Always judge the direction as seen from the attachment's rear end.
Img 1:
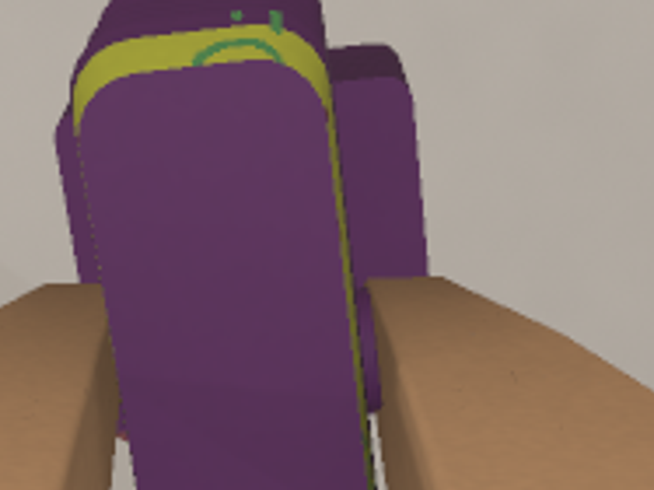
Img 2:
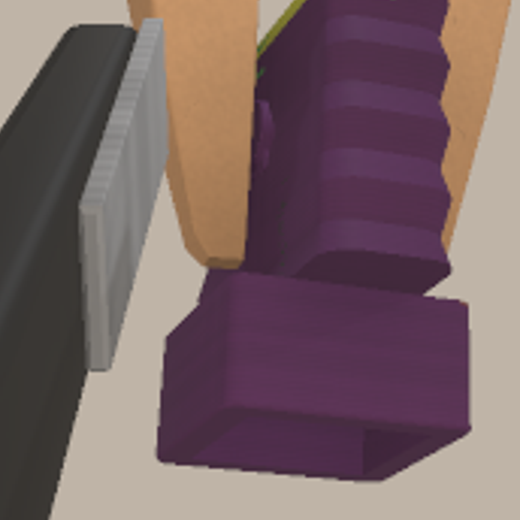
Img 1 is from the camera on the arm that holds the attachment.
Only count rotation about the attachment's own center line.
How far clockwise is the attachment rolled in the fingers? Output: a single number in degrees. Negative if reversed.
-6
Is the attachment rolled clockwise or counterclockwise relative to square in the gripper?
Counterclockwise
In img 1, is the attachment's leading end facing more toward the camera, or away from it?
Away
